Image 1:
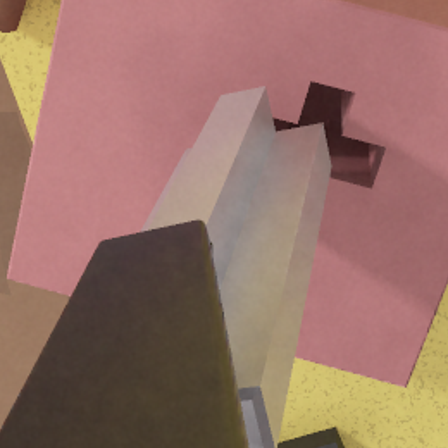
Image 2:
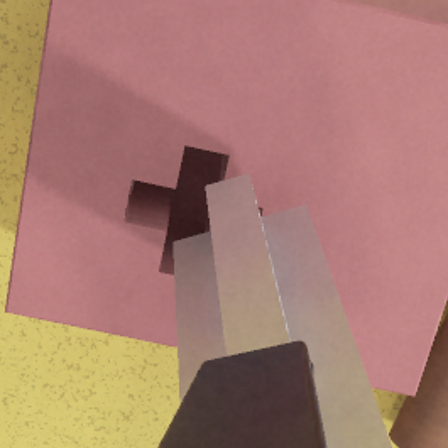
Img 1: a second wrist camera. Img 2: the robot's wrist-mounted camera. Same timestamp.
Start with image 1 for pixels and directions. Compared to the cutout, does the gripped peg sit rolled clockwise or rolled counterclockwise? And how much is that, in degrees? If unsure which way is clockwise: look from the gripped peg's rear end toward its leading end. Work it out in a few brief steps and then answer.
Across its leading end, its midline runs from (197, 167) to (322, 143)
Matched to the cutout, that would run from (197, 138) to (320, 173)
So it's rolled about 28° counterclockwise
Answer: 28 deg counterclockwise
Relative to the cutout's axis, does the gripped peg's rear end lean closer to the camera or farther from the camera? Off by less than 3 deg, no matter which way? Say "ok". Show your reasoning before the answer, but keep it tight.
If it were straight, the gripped peg would be seen about 19° from end-on
It's seen about 19° from end-on
Its rear end leans 19 - 19 = 0°
Answer: ok
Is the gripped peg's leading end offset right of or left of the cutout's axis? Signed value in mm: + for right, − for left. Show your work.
Leading end at (258, 155), cutout at (313, 150)
Gap along the axis ≈ 11.9 mm
Pushed straight in, it lands at (261, 138)
Its miss has a component of 52.6 px left
Scale that way ≈ 4.45 px/mm
Offset = 52.6 / 4.45 = 11.8 mm
Answer: -11.8
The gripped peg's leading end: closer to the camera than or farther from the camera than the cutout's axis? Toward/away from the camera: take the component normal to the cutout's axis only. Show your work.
Image 1: leading end at (258, 155), cutout at (313, 150)
Image 2: leading end at (244, 241), cutout at (193, 215)
Let g be the gap along the axis, d the offset away from image 1's camera, and s the offset to the right in image 1
s ≈ -11.8 mm
In image 1 it looks 1.3 mm out along the axis: 0.32 g + 0.94 d + 0.06 s = 1.3
In image 2 it looks 4.6 mm out along the axis: 0.3 g - 0.95 d + 0.08 s = 4.6
Solving: g = 12.1 mm, d = -2.0 mm
Answer: closer
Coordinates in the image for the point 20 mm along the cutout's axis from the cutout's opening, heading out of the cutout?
(311, 181)
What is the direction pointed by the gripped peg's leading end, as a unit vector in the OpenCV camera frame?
[0.23, -0.42, 0.88]
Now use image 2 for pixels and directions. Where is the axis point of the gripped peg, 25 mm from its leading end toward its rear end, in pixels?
(252, 284)
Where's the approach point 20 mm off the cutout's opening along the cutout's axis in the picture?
(190, 243)
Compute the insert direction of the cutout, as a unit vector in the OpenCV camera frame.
[0.02, -0.47, 0.88]
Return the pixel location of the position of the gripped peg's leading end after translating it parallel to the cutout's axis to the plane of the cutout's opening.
(244, 224)
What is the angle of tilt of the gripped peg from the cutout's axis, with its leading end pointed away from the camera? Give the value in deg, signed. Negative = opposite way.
-1
